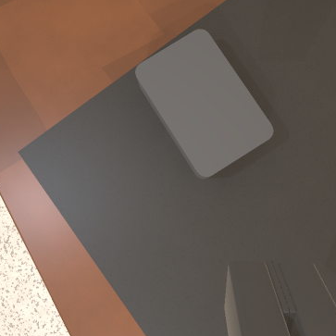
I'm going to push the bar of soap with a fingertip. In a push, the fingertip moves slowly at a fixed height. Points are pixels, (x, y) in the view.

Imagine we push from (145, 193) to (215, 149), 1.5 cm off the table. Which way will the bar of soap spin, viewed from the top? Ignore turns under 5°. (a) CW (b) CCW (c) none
b
